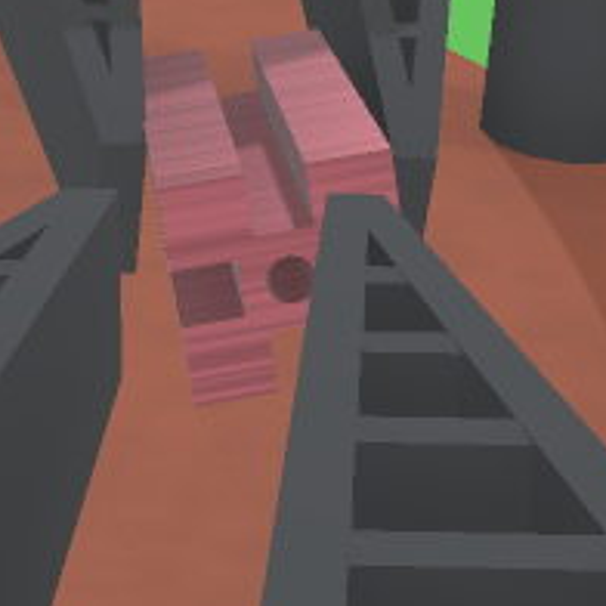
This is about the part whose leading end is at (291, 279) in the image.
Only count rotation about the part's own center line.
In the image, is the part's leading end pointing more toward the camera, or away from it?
toward
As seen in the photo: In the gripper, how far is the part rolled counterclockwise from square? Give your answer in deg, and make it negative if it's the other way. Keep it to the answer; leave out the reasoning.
13
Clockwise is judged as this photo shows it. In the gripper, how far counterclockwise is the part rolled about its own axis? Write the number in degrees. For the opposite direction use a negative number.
13
